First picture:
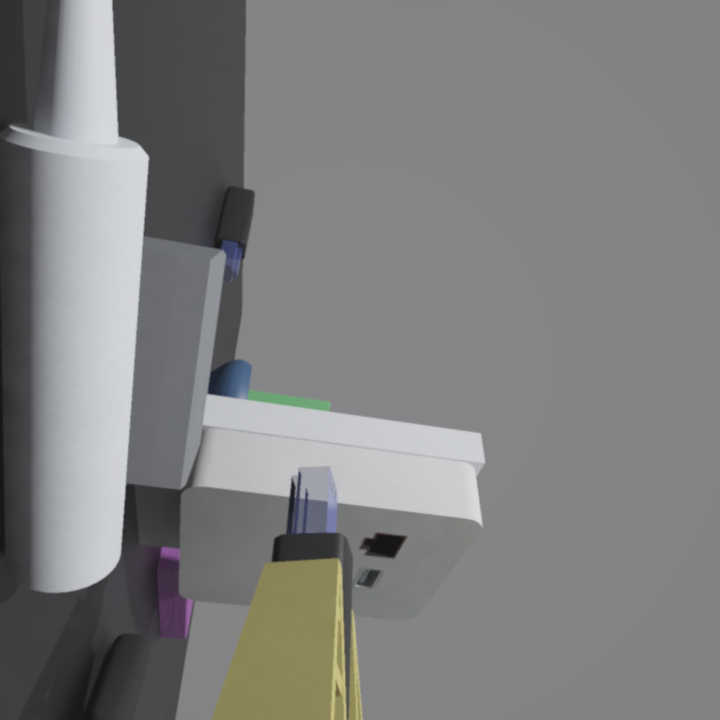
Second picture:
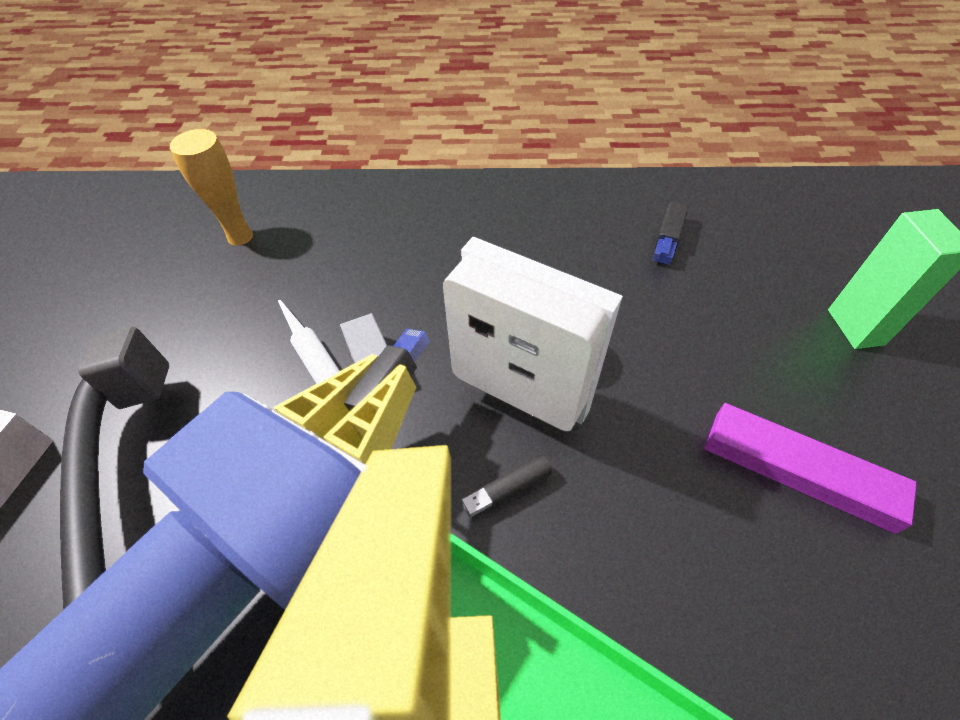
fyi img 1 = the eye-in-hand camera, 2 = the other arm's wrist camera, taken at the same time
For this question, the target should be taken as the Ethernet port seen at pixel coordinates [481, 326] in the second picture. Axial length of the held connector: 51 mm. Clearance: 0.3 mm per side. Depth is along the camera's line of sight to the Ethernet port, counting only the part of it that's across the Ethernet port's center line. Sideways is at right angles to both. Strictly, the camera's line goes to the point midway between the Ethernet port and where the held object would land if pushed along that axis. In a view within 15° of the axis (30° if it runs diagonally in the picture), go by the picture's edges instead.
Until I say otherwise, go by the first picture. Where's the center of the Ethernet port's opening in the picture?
[385, 545]

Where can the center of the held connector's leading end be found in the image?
[318, 479]

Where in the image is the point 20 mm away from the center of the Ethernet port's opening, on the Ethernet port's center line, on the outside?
[387, 622]

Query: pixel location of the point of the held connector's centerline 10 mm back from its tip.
[316, 522]

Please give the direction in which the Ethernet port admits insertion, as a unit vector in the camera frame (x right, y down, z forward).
[0.02, -0.74, 0.67]

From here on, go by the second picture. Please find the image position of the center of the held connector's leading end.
[418, 334]

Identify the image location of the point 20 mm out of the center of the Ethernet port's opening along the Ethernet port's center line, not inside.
[457, 357]

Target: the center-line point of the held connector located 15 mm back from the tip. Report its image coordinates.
[402, 356]

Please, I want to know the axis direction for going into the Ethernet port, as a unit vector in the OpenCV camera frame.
[0.52, -0.70, 0.49]

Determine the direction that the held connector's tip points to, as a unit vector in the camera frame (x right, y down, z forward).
[0.46, -0.72, 0.51]

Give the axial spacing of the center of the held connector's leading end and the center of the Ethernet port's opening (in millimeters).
4

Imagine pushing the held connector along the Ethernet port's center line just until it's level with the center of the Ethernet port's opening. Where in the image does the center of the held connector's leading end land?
[422, 329]

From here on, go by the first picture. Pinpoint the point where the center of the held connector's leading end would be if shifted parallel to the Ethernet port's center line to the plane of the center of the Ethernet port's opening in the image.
[319, 464]

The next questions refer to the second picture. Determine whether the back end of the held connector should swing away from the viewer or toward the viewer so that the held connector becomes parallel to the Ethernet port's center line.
away

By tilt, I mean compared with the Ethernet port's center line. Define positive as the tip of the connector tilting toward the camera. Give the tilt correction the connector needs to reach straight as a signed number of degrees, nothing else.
2

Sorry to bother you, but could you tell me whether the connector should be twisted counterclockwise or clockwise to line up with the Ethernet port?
Clockwise

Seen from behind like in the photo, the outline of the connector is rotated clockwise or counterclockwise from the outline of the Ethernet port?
counterclockwise

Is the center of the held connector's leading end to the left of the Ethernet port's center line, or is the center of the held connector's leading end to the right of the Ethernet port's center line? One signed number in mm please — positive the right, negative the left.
-20

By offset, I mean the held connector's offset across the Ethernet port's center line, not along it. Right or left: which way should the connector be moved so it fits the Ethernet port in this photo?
right

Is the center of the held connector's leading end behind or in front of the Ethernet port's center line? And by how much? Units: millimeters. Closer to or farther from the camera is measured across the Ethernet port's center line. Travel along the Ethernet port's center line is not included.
36 mm behind

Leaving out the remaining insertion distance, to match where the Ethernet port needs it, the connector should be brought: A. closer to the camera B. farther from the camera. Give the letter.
A
